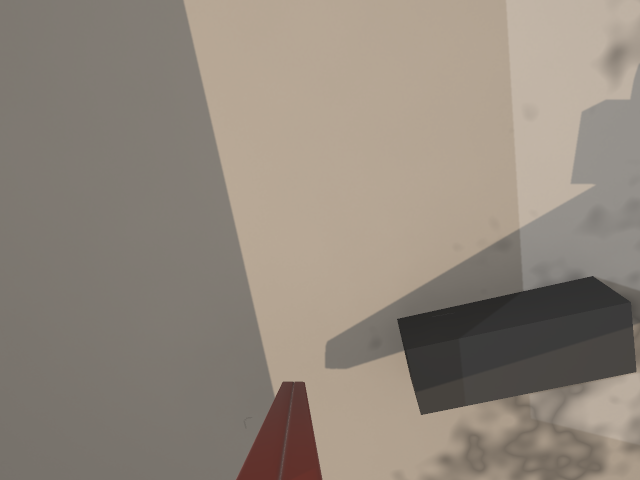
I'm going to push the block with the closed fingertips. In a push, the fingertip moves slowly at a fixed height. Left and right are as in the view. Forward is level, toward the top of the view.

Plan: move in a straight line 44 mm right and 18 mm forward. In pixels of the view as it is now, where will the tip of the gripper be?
(448, 340)

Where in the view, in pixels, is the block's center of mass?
(509, 343)

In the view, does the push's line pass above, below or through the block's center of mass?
Above it

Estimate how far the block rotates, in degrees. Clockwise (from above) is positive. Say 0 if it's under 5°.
12

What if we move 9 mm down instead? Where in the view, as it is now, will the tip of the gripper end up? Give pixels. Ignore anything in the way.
(297, 375)

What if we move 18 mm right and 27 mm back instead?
(351, 468)

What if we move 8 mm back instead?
(294, 414)

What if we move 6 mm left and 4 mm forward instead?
(273, 379)
